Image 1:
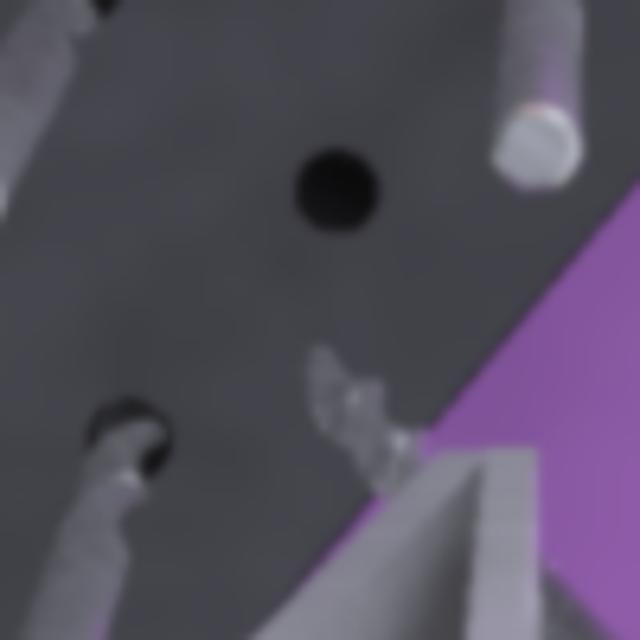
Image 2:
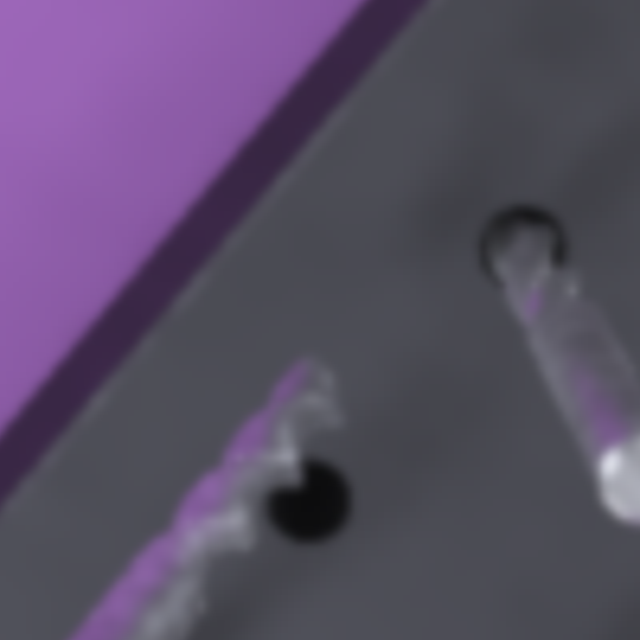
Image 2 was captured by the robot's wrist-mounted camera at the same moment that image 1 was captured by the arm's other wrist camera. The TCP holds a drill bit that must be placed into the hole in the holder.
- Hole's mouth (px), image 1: [337, 191]
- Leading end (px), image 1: [327, 378]
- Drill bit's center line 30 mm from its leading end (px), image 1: [516, 590]
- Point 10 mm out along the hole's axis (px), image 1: [322, 254]
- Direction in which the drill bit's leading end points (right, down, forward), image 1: [-0.25, -0.02, 0.97]
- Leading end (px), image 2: [320, 389]
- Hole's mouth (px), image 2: [308, 501]
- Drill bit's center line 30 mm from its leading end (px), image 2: [135, 630]
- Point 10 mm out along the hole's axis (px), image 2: [325, 569]
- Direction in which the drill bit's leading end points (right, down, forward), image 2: [0.33, -0.11, 0.94]
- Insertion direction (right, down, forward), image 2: [0.04, -0.07, 1.00]
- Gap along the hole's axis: 6.0 mm
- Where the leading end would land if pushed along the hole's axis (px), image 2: [311, 354]
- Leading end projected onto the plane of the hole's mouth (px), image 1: [336, 337]

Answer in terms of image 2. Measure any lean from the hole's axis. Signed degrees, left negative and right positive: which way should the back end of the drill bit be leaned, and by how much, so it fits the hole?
+17°

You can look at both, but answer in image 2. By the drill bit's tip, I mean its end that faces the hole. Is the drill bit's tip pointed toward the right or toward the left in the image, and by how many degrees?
Toward the right, 17°

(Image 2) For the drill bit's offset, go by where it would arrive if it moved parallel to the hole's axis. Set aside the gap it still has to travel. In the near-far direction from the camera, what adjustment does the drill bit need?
Move it farther from the camera.

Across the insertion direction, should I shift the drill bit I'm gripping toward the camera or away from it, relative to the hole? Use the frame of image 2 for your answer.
I should shift it away from the camera.
